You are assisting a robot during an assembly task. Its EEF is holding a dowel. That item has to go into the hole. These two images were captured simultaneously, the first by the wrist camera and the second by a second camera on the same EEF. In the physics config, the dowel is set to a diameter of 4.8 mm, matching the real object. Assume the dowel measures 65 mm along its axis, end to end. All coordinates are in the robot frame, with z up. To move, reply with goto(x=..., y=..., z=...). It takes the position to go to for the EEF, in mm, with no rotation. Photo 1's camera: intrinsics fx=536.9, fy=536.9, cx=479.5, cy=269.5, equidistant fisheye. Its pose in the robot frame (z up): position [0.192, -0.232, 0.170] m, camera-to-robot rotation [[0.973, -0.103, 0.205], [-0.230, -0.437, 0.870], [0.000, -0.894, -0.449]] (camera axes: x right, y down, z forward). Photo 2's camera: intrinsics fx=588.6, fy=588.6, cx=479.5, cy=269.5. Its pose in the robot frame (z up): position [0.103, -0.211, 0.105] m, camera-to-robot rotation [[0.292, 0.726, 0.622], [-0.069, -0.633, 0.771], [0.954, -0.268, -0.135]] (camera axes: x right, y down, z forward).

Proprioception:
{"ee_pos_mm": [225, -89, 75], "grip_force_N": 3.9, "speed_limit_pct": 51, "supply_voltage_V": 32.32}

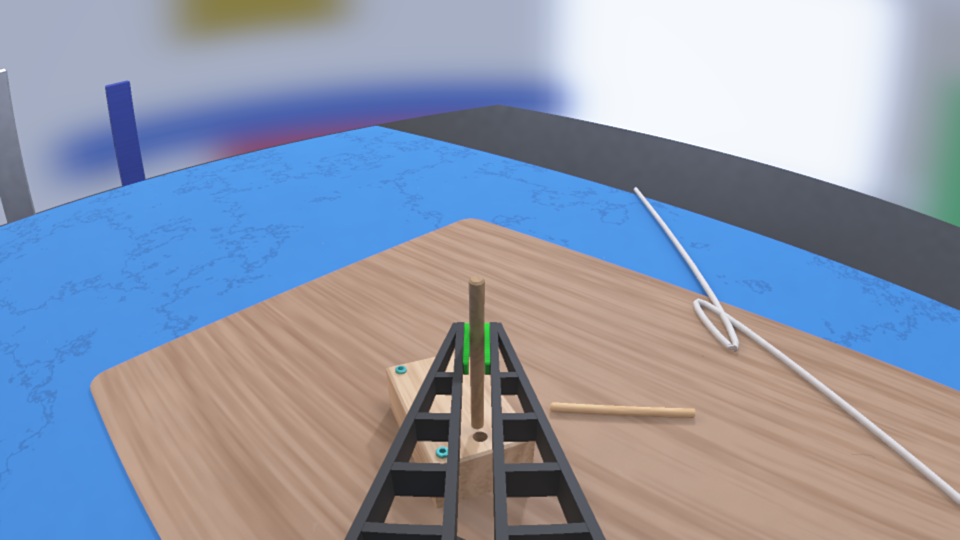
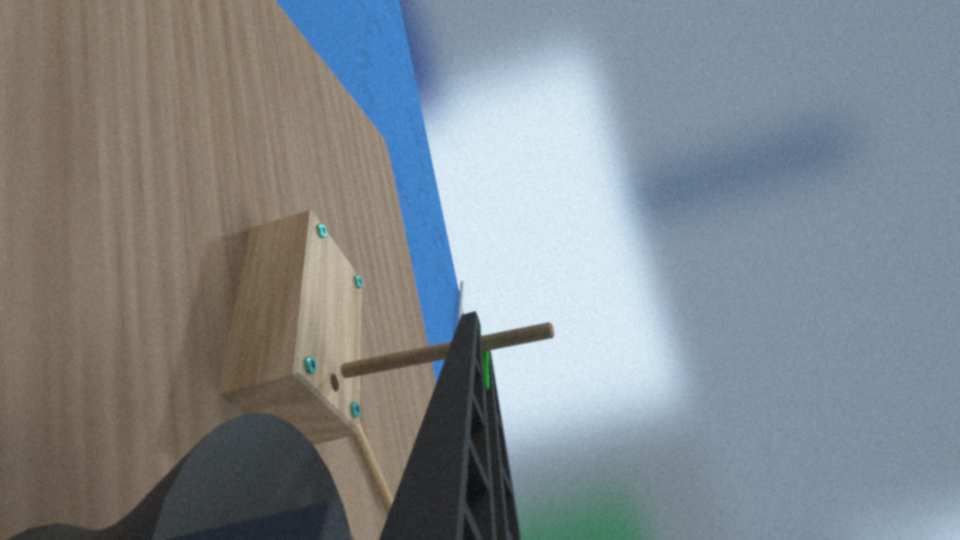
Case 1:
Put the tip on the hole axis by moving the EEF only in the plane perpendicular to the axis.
goto(x=225, y=-92, z=75)
